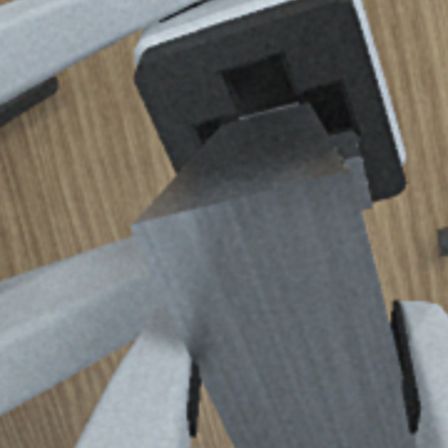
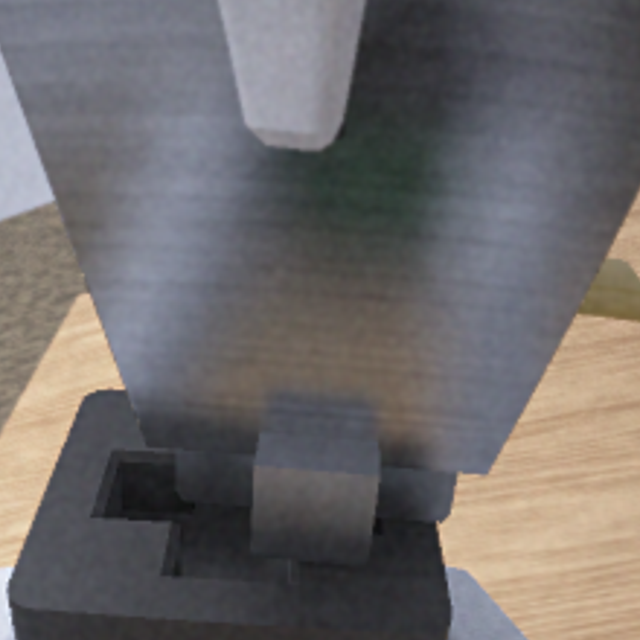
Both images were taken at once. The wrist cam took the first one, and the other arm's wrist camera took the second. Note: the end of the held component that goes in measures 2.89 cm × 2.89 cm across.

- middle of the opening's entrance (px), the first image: (275, 132)
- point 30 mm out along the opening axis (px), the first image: (277, 217)
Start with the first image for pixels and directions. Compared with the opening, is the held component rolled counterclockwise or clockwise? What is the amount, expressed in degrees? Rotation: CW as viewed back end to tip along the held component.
3 degrees clockwise
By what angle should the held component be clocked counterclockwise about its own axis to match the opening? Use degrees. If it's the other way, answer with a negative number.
3
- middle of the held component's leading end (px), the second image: (314, 483)
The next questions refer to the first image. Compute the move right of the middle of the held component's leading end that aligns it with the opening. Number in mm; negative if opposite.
-2
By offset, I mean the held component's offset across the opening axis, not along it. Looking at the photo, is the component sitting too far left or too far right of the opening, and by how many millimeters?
Too far right, 2 mm
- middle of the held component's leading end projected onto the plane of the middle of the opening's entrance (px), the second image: (313, 493)
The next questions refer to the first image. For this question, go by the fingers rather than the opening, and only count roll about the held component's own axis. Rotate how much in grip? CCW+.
-15°
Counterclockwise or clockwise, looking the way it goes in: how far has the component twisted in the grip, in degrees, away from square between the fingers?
counterclockwise, 15 degrees
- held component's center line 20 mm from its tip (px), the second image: (328, 316)
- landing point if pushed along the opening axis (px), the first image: (288, 167)
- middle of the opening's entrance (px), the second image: (239, 489)
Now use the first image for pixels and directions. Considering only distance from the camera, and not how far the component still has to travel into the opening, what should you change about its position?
Move it closer to the camera
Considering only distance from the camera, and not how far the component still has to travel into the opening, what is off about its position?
It is too far from the camera
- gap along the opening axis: 1 mm
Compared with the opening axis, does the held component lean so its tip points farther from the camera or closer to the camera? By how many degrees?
0 degrees
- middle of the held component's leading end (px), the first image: (288, 170)
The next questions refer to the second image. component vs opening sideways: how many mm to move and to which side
8 mm, left
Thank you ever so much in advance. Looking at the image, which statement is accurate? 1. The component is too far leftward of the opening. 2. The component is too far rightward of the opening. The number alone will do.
2
